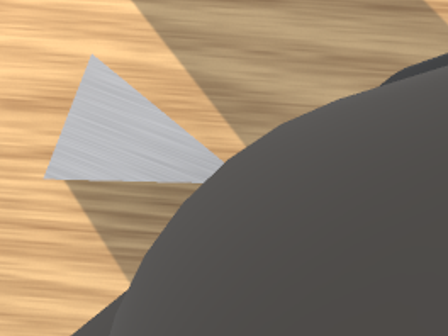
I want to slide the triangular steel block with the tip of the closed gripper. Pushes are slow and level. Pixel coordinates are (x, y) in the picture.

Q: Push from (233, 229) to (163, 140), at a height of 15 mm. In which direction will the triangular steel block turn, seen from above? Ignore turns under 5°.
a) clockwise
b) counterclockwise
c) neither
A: b
